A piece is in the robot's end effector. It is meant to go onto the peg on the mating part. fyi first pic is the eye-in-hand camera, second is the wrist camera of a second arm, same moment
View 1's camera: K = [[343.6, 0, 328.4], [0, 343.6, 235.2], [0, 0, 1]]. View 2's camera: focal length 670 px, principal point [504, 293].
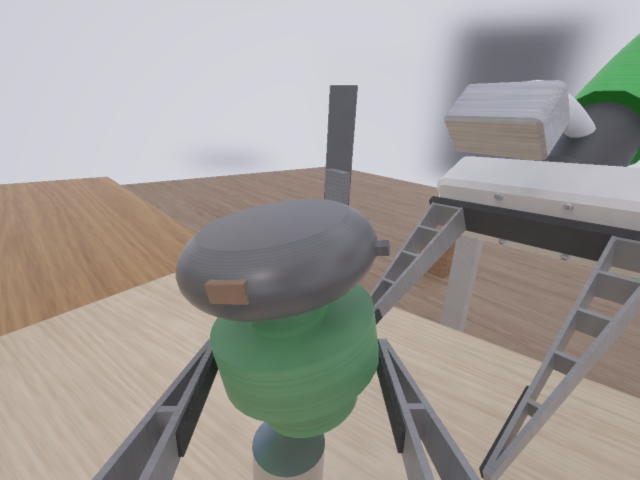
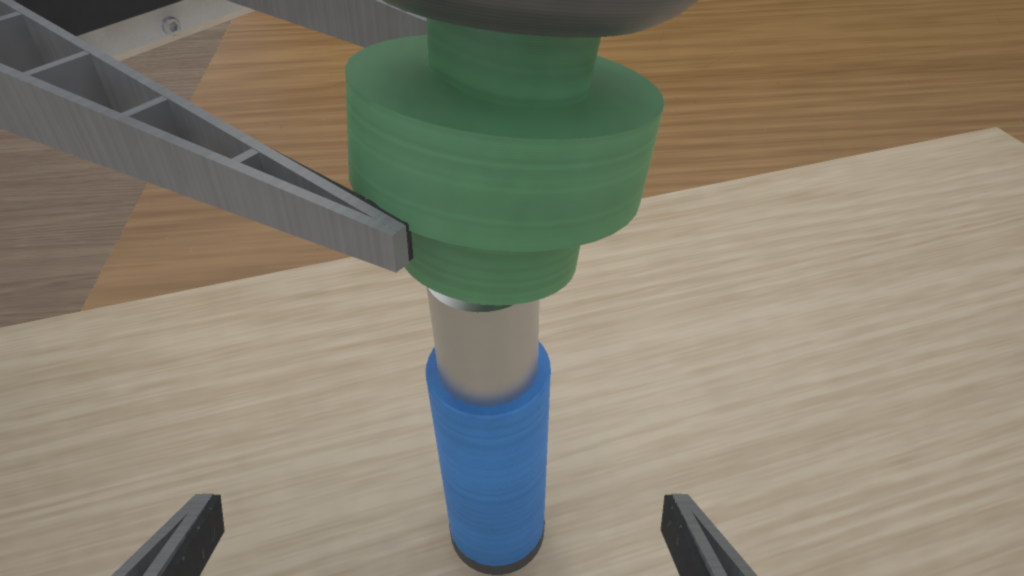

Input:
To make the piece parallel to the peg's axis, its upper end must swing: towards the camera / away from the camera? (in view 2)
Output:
towards
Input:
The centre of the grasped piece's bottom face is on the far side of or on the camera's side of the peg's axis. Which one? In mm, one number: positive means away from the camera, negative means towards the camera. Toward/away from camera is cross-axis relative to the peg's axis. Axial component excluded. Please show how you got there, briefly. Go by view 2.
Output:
View 2: leading end at [488, 254], peg at [482, 271]
View 1: leading end at [310, 395], peg at [289, 441]
Let g be the gap along the axis, d the offset away from view 2's camera, and s the offset to the right in view 2
s ≈ 1.3 mm
In view 2 it looks 3.0 mm out along the axis: 0.74 g + 0.67 d = 3.0
In view 1 it looks 12.8 mm out along the axis: 0.63 g - 0.46 d + 0.62 s = 12.8
Solving: g = 12.3 mm, d = -9.2 mm
Final answer: -9.2
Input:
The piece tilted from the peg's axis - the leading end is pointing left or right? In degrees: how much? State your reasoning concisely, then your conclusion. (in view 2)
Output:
Leading end at [488, 254]
30 mm back along its center line: [505, 88]
If it were straight, that would be at [481, 100]
The difference has a component of 25.6 px right
At about 6.6 px/mm, that's 25.6 / 6.6 = 3.9 mm
Its upper end leans asin(3.9 / 30) = 7° that way, so its leading end points left
Final answer: 7 deg left
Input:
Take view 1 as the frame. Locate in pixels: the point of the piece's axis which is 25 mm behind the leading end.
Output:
[296, 331]
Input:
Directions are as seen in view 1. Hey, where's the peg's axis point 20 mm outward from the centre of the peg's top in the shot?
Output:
[290, 392]
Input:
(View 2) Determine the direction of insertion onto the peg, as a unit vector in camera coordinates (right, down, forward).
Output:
[0.02, 0.72, 0.69]
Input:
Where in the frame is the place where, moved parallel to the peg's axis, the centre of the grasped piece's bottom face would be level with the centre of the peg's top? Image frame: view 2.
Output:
[490, 302]
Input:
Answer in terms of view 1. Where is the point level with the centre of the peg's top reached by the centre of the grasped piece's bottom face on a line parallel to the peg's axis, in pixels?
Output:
[308, 423]
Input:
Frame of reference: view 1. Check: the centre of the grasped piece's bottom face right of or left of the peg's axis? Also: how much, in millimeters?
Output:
6.3 mm right
